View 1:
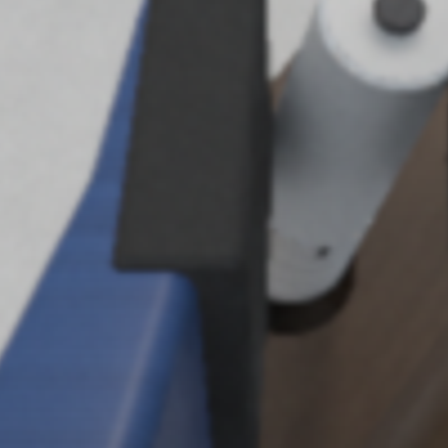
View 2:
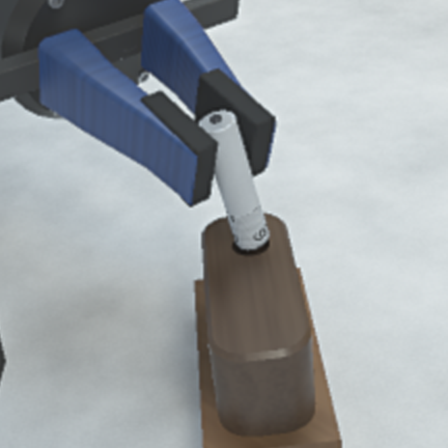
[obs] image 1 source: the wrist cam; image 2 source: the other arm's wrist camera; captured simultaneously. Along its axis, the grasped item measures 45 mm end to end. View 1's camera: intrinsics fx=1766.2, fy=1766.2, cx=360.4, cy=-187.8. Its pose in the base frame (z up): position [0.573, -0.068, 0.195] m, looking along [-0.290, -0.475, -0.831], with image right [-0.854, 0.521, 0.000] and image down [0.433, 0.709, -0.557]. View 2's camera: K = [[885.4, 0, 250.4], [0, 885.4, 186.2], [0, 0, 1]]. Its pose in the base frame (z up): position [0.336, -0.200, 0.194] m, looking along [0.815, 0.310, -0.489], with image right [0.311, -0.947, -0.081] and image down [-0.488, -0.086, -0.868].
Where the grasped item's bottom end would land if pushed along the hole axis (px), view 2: [253, 246]
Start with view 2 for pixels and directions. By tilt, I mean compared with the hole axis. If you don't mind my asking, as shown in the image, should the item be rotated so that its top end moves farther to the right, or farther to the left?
Its top end should move 9.2° farther to the right.
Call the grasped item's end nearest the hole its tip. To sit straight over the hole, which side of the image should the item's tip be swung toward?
Left
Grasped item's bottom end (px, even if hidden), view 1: [288, 241]
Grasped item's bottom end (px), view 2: [252, 238]
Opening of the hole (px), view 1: [289, 268]
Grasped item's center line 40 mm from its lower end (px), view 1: [384, 40]
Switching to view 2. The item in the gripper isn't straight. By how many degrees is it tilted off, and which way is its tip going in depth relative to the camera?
6.7°, tip away from the camera
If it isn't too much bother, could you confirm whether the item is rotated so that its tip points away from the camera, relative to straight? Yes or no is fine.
Yes
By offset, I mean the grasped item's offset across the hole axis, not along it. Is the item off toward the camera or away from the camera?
toward the camera
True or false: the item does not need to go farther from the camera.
False
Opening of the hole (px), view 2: [250, 245]
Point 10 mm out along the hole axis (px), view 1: [285, 227]
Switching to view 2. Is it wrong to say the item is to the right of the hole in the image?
No
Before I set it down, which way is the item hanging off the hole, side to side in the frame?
Right
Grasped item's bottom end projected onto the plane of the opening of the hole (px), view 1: [289, 253]
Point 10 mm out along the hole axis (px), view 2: [248, 217]
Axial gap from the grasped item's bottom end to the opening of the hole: 3.0 mm
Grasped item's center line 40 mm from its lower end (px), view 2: [219, 132]
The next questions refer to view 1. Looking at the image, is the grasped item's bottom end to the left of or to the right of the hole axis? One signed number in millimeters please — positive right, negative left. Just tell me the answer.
0.2
